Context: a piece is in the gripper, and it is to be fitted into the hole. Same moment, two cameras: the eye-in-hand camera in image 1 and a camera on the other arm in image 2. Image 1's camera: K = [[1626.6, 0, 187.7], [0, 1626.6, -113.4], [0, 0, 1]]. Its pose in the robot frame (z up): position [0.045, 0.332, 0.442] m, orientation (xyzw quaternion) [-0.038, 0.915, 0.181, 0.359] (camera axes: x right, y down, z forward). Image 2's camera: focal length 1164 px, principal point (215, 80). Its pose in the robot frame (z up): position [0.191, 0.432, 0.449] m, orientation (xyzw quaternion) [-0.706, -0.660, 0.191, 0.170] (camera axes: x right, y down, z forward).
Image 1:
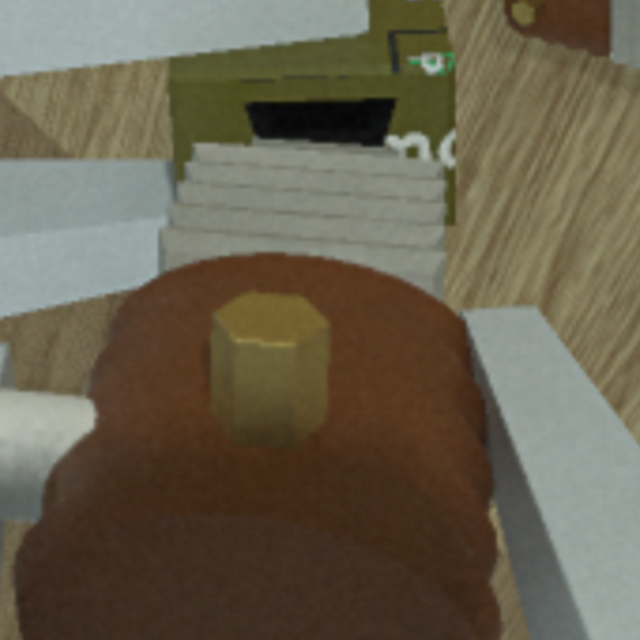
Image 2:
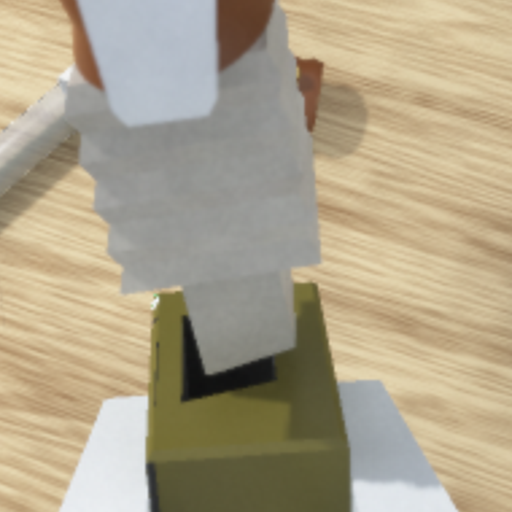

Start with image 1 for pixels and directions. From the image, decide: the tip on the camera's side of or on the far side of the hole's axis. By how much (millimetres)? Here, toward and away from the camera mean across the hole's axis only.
Far side, 3.2 mm
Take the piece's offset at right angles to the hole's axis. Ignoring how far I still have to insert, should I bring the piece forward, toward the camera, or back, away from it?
I should bring it forward.
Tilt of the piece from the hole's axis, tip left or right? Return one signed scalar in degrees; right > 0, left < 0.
5
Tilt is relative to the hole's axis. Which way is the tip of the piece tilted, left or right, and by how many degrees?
Right, 5 degrees
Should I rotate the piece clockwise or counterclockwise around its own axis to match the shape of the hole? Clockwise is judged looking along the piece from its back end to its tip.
Counterclockwise
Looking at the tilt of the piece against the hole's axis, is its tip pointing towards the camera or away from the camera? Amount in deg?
Away, 8°
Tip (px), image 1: (325, 183)
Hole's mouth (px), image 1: (321, 142)
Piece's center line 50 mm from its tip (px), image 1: (285, 413)
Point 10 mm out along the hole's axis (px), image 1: (323, 187)
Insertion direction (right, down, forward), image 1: [0.06, -0.36, 0.93]
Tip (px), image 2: (252, 323)
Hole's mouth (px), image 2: (227, 353)
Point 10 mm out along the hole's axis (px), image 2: (221, 281)
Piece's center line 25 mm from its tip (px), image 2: (207, 145)
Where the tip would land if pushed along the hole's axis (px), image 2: (254, 350)
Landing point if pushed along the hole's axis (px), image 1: (324, 165)
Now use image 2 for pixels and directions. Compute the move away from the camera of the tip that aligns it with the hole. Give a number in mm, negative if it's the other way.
-0.2
